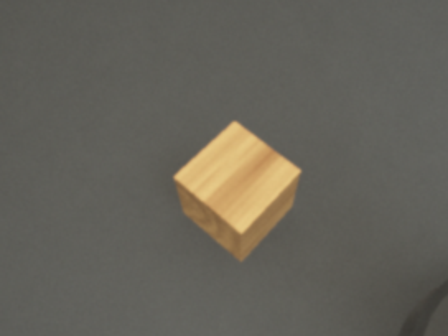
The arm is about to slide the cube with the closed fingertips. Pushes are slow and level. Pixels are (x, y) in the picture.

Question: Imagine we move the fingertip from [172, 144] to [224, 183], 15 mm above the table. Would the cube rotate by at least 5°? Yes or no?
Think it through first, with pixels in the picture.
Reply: In the picture, it goes mostly right.
The center of mass is at [237, 193].
The push's line passes through the center of mass.
Pushing right, through the center of mass, slides it with almost no turn.
Answer: No
